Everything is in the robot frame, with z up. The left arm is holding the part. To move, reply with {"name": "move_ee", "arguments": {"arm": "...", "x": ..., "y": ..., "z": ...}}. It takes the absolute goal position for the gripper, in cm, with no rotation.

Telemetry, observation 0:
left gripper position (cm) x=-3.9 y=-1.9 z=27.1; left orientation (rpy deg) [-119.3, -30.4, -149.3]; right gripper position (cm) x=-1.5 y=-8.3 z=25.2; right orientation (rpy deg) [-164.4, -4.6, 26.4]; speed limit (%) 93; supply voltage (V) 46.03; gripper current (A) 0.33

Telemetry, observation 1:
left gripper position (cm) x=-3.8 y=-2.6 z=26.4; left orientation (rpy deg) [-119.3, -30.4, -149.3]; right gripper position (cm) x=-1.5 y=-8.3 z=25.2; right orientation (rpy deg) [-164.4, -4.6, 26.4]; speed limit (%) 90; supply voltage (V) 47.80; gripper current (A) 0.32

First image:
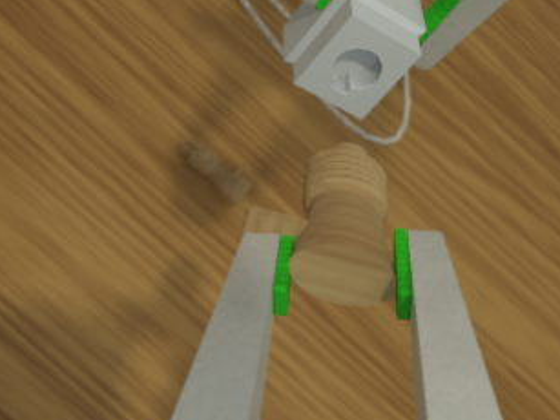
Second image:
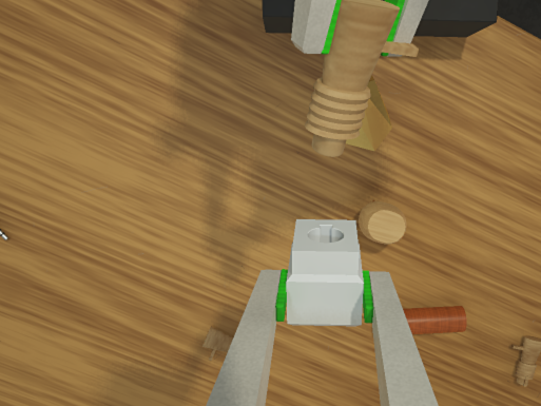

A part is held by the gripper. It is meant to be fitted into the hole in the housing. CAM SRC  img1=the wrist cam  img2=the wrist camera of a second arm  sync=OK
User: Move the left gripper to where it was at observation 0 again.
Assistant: {"name": "move_ee", "arguments": {"arm": "left", "x": -3.9, "y": -1.9, "z": 27.1}}
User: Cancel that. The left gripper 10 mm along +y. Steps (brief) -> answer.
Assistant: Now at x=-3.8 y=-2.6 z=26.4
Move by x=0.0 y=1.0 z=0.0
x: -3.8 + 0.0 = -3.8
y: -2.6 + 1.0 = -1.6
z: 26.4 + 0.0 = 26.4
So: {"name": "move_ee", "arguments": {"arm": "left", "x": -3.8, "y": -1.6, "z": 26.4}}
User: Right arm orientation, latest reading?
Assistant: [-164.4, -4.6, 26.4]
